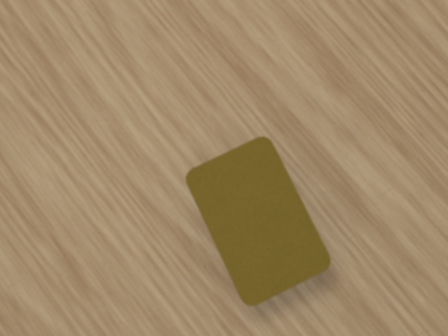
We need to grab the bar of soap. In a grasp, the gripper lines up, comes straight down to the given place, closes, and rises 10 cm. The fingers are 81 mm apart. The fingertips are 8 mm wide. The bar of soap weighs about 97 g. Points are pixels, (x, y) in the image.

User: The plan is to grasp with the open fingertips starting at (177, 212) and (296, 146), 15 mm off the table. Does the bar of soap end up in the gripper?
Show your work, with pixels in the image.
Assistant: Way in: clear.
The fingers overlap it by 11 mm from their tips.
Width at the pads: 55 mm
Once gripped, the pads press on it head-on.
Weight: about 97 g
Center of mass: (257, 221), 27 mm horizontally from the middle of where it's gripped
The pads can hold that.
Answer: Yes
